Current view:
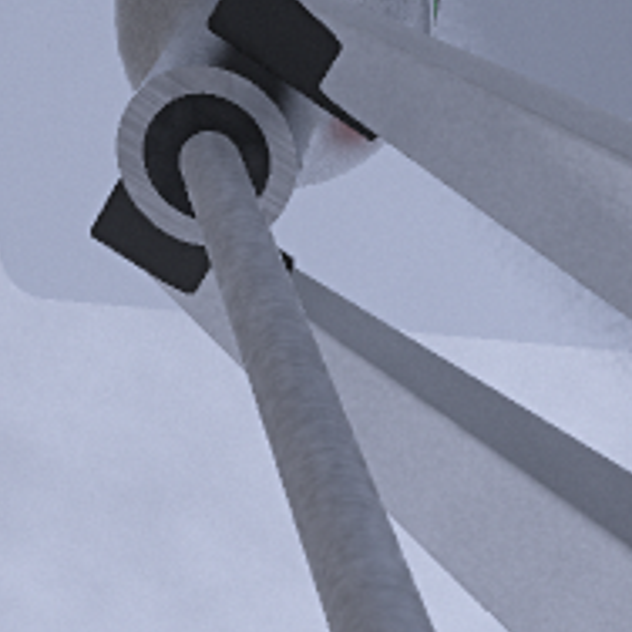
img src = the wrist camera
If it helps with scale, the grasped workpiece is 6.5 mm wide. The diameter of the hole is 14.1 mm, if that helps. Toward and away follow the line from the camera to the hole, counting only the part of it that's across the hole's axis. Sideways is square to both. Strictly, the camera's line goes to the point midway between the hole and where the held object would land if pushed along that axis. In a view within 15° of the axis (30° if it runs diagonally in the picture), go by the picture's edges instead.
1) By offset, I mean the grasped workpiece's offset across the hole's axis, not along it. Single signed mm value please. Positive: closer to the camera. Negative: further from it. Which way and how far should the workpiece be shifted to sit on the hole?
-2.0
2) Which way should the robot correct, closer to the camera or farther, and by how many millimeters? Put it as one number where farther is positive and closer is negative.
+2.0 mm
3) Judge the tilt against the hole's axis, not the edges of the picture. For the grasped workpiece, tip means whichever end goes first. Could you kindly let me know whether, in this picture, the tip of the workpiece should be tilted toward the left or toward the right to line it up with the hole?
The tip should be tilted toward the right.
